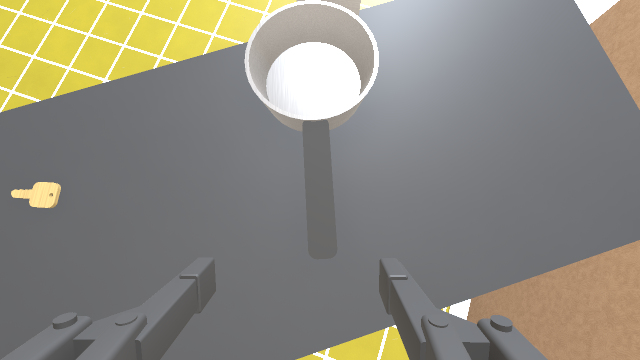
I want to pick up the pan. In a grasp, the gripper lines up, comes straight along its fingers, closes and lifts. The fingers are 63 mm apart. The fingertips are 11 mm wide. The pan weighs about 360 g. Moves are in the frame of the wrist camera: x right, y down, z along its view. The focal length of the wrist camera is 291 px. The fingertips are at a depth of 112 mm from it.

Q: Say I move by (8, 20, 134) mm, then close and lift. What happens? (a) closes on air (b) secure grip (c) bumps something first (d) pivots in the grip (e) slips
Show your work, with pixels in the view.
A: Open fingertips: (282, 246) and (356, 247)
Their height above the table: 15 mm
Way in: clear.
The fingers overlap it by 28 mm from their tips.
Width at the pads: 21 mm
Once gripped, the pads press on it head-on.
Weight: about 360 g
Center of mass: (313, 84)
That's more twist than the pads can resist.
Answer: d
